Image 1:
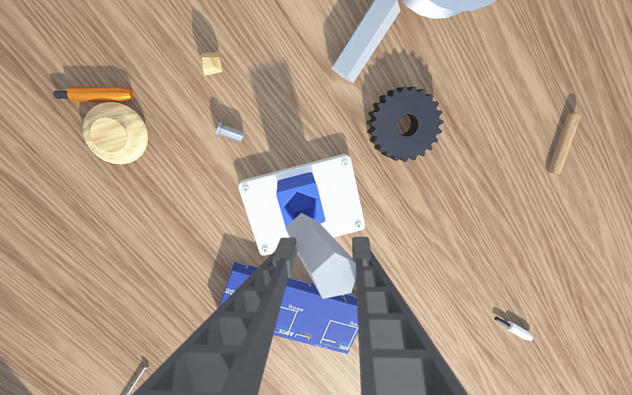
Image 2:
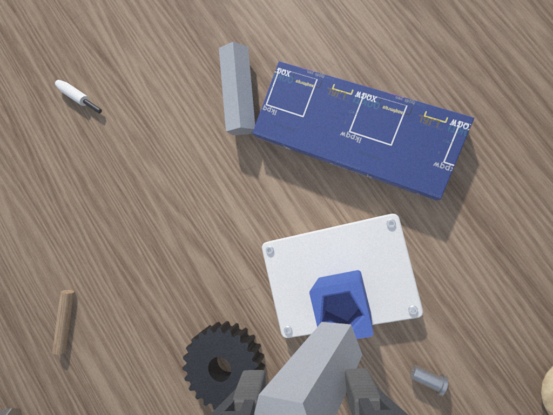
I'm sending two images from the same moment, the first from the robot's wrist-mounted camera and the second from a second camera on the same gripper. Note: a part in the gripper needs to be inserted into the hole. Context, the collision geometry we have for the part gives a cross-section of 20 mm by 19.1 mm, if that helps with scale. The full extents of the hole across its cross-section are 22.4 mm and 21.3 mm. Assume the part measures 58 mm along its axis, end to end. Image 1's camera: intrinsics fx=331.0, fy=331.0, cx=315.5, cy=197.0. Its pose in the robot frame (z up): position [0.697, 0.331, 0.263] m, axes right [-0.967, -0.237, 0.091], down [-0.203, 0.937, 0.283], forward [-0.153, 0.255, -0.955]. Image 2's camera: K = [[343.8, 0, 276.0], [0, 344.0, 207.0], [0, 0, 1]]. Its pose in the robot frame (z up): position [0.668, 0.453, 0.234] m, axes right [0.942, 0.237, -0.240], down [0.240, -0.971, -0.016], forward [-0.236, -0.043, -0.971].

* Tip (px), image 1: (302, 230)
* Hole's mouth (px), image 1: (301, 207)
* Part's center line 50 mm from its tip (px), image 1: (330, 268)
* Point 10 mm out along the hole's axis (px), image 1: (302, 212)
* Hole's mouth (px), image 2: (340, 312)
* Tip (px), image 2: (337, 343)
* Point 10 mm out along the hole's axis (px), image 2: (339, 318)
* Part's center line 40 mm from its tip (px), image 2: (305, 395)
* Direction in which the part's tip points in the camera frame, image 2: [0.41, -0.03, 0.91]
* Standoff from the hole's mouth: 43.2 mm
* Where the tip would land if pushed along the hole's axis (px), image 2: (342, 314)
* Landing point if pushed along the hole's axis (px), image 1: (299, 206)

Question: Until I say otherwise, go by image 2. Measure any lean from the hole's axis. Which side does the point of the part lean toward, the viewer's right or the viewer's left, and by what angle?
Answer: The viewer's right, 10°

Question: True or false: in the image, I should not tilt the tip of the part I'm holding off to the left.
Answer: False

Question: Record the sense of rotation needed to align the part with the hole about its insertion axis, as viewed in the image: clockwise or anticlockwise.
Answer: anticlockwise

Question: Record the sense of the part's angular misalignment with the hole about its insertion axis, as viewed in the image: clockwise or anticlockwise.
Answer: clockwise

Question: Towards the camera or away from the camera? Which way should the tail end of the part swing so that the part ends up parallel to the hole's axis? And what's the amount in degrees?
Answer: Towards, 5 degrees

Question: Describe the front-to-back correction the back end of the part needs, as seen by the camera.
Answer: Leaning toward the camera

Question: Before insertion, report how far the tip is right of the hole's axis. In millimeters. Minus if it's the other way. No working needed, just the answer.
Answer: +1.4

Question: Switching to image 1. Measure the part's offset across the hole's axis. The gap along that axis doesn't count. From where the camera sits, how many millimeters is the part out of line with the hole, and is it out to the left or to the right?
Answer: 1.2 mm, to the left

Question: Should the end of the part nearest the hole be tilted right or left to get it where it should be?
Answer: right
